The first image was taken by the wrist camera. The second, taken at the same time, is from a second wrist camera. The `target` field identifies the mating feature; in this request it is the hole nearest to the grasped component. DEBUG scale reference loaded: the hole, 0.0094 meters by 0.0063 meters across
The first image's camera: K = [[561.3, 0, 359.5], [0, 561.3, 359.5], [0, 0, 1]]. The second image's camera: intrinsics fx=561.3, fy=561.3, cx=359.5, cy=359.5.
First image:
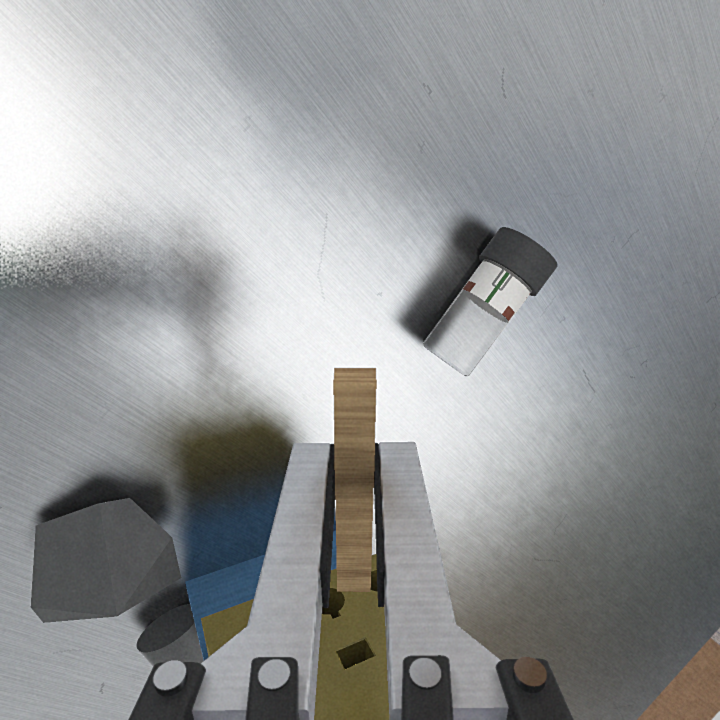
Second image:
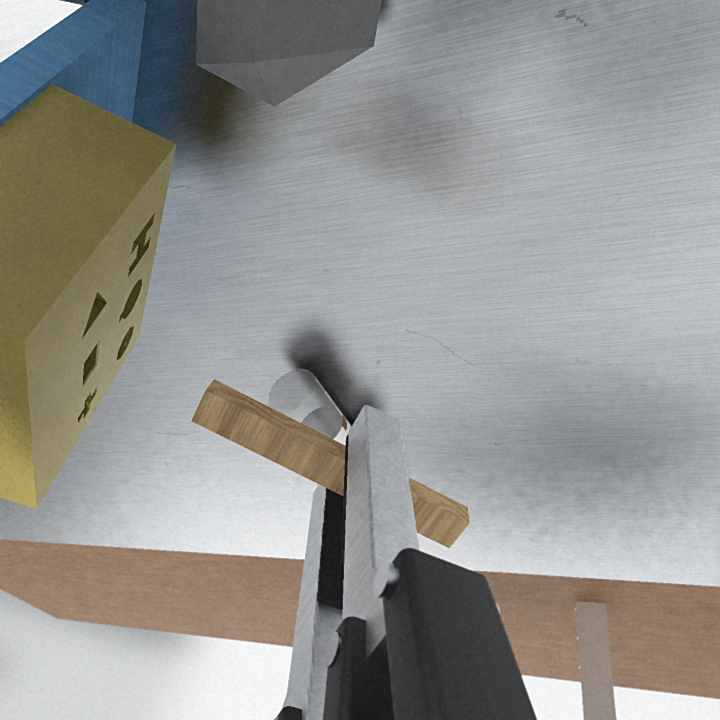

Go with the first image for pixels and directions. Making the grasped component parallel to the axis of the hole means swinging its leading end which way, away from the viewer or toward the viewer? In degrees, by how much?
7° toward
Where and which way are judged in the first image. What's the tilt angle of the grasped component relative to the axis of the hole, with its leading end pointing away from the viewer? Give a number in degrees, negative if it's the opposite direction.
7
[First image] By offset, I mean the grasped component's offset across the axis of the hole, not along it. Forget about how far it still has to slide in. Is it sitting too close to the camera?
No
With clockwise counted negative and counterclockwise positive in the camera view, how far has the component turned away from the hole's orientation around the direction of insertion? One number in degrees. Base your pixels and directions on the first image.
-25°
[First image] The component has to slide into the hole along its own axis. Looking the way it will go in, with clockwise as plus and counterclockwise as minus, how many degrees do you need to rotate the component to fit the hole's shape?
-25°
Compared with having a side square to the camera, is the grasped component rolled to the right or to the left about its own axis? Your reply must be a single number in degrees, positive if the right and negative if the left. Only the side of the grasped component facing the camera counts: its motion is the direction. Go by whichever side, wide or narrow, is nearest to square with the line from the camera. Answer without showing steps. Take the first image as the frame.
0
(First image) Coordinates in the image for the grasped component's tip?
(353, 582)
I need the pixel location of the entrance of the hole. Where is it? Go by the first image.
(355, 652)
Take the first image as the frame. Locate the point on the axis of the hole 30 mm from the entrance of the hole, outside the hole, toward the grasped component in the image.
(352, 576)
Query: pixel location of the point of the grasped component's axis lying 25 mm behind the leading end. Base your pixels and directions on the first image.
(354, 519)
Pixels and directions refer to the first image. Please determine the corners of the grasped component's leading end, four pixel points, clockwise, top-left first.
(337, 572), (370, 573), (370, 591), (337, 591)
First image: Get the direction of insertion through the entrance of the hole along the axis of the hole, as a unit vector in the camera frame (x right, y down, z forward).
[0.02, 0.90, 0.43]
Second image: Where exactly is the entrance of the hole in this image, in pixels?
(91, 363)
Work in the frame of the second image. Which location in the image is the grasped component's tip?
(202, 400)
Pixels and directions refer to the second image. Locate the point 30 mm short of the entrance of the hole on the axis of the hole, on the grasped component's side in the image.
(221, 414)
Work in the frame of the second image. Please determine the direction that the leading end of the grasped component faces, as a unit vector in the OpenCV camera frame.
[-0.88, -0.46, -0.11]
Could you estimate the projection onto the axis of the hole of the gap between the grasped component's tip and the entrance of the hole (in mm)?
25
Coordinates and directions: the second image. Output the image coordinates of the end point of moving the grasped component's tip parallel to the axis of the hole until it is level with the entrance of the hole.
(96, 358)
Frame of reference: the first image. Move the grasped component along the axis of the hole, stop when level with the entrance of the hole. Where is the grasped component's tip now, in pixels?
(356, 643)
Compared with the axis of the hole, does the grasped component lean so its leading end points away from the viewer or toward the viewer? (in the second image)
away
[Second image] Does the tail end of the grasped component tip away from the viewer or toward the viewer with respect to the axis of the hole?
toward
